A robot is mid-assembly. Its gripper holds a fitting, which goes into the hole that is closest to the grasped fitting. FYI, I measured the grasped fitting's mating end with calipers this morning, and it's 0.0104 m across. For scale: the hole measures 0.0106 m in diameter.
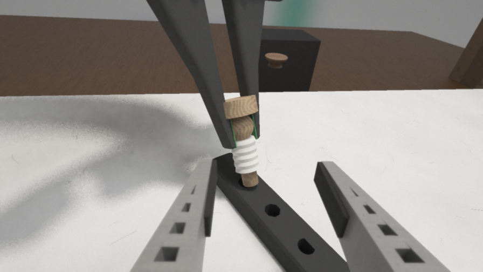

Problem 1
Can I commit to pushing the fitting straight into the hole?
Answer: No. Tilt the fitting's upper end 17° to the right and 21° nearer to the camera, pivoting on its bottom. Move the fitting 0.0035 m to the left and 0.0033 m further from the camera. Then slide it straight in.
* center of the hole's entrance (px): (245, 181)
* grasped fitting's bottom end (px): (251, 183)
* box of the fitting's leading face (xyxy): [243, 180, 258, 186]
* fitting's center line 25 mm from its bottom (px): (243, 147)
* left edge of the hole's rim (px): (238, 180)
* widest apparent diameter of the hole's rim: 16 px
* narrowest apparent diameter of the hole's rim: 11 px
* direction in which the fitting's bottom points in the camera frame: [0.19, 0.96, 0.22]
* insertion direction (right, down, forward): [-0.07, 0.82, 0.57]
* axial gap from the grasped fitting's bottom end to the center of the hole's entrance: 0.0023 m
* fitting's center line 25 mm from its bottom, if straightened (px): (255, 154)
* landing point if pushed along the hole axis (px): (250, 186)
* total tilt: 27°
